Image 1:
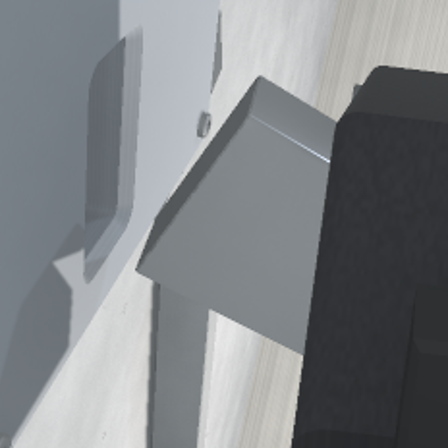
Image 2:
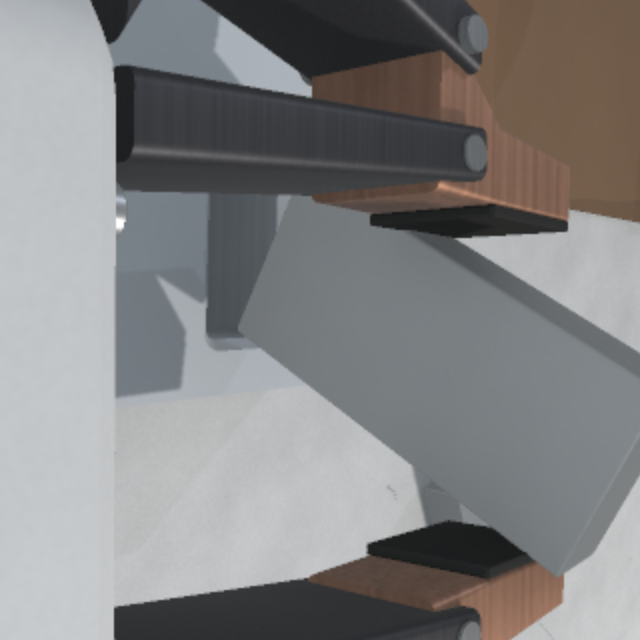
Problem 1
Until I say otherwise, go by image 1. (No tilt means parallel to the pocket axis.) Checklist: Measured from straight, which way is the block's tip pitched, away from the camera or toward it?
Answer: The tip is pitched 20° toward the camera.

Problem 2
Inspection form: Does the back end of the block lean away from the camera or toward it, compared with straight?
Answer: The back end leans 20° away from the camera.

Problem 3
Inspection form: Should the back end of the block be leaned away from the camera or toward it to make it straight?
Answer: The back end should be leaned 20° toward the camera.

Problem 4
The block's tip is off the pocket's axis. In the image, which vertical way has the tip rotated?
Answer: Up

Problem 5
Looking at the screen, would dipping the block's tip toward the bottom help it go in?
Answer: Yes
